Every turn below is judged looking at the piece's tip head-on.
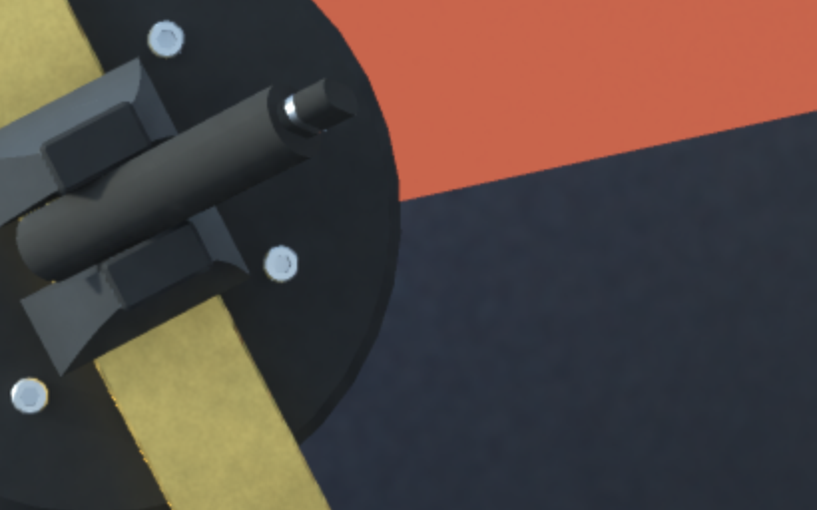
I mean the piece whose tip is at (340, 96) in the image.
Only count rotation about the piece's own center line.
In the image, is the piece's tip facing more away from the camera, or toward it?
Toward

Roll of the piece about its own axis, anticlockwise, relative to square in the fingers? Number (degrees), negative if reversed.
-32
